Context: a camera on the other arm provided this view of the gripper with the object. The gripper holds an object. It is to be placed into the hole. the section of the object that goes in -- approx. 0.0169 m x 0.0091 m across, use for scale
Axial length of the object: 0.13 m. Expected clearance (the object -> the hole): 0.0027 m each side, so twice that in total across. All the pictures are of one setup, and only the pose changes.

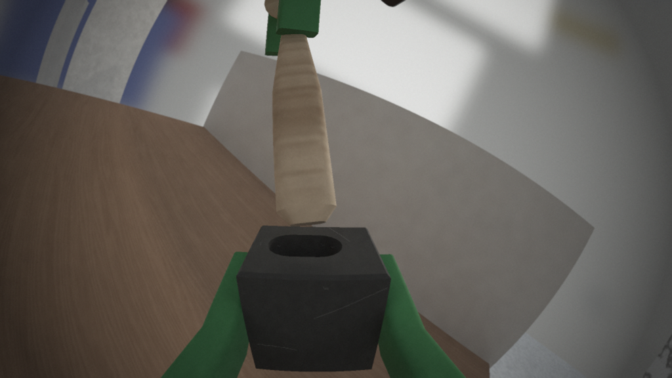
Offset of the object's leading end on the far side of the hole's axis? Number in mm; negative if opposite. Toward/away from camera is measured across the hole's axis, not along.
-3.1
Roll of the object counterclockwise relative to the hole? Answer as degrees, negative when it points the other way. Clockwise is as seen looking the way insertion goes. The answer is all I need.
-1
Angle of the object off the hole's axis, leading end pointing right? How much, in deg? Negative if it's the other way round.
+6
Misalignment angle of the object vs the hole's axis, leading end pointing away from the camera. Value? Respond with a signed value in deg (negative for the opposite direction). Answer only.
-31
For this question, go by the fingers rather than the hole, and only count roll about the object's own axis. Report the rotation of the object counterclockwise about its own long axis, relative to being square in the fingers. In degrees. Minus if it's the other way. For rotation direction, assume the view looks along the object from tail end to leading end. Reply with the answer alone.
-21
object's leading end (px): (307,223)
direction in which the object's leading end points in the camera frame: [0.12, 0.96, -0.27]

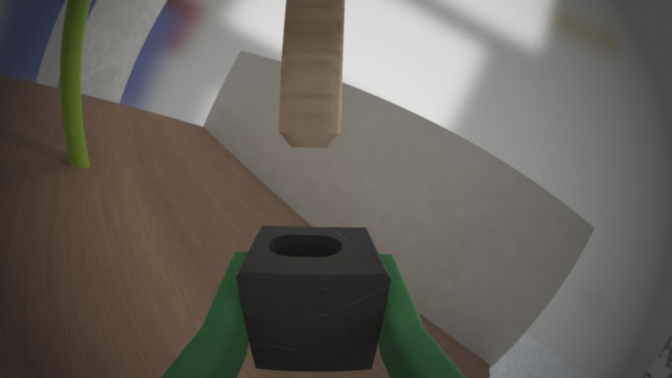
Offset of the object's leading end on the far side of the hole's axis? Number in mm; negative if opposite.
+1.6
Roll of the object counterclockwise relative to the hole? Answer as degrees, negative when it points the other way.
-3
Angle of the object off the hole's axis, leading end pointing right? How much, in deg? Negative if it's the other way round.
0
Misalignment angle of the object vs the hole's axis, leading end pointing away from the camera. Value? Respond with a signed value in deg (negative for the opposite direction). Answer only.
0
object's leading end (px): (308,146)
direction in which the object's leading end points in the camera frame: [-0.04, 0.97, 0.24]
